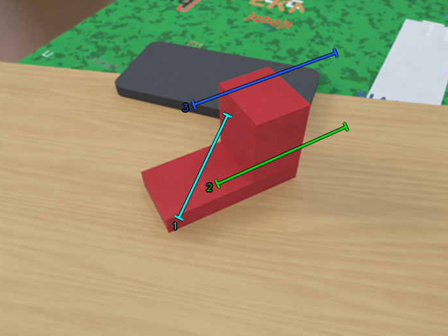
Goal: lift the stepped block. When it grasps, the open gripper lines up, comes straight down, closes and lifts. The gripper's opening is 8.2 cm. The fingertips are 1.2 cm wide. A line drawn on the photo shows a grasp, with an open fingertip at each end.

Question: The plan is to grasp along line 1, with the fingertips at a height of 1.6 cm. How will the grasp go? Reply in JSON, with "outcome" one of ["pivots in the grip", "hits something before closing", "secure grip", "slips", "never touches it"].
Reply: {"outcome": "slips"}
